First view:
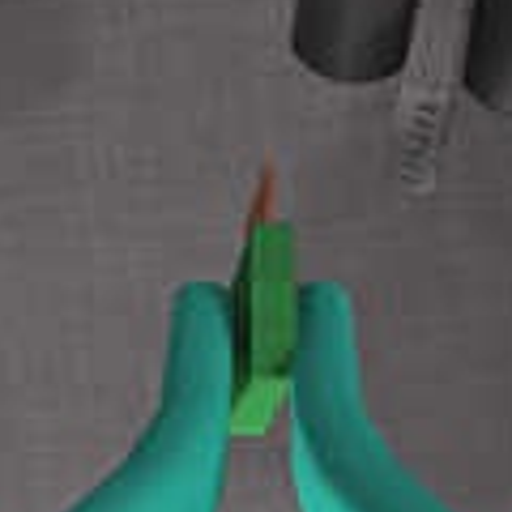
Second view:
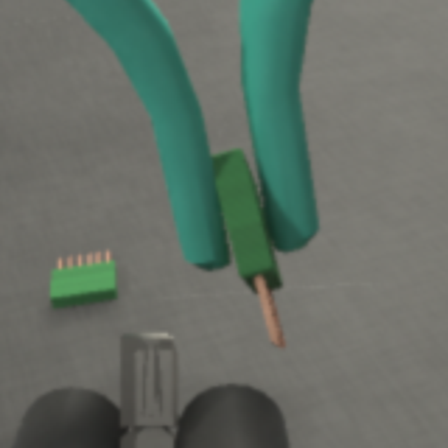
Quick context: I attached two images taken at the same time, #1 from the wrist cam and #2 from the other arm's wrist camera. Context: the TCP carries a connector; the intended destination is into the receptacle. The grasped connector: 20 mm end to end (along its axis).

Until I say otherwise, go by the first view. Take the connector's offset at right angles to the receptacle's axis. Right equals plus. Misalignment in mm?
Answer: -12.5 mm

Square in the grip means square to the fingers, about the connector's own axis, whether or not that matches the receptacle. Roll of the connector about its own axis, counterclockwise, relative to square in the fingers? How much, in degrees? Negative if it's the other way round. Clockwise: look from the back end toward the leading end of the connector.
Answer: -8.5

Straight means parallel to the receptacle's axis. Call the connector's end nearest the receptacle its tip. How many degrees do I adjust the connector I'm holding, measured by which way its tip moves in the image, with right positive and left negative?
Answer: 12.6°

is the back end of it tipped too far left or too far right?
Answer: right

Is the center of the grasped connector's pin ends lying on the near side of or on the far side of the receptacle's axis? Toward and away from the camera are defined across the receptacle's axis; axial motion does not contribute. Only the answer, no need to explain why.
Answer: Far side

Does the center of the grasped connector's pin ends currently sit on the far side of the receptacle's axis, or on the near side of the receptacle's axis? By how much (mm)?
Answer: 13.3 mm to the far side

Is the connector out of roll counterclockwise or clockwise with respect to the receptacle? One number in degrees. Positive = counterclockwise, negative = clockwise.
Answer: -8.5
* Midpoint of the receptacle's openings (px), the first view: (416, 147)
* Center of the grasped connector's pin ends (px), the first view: (260, 189)
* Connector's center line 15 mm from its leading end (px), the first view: (258, 349)
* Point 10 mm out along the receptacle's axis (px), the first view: (396, 259)
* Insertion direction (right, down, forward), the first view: [0.21, -0.82, 0.53]
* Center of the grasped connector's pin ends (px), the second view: (279, 345)
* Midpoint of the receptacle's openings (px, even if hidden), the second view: (151, 342)
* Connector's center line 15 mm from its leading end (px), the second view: (245, 213)
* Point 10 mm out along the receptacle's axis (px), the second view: (150, 238)
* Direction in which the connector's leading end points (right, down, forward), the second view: [0.24, 0.96, -0.17]
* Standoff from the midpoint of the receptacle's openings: 0.6 mm
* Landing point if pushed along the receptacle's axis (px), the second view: (279, 350)
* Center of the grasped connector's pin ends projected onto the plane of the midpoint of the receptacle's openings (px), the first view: (261, 183)

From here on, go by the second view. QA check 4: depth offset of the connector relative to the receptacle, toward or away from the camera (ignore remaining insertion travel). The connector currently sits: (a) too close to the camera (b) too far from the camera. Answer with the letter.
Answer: b

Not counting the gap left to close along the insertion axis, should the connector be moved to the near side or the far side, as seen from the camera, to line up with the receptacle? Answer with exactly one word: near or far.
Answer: near

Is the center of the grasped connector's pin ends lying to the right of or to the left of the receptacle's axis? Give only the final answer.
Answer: Right

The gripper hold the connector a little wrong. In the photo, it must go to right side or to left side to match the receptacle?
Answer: Left side
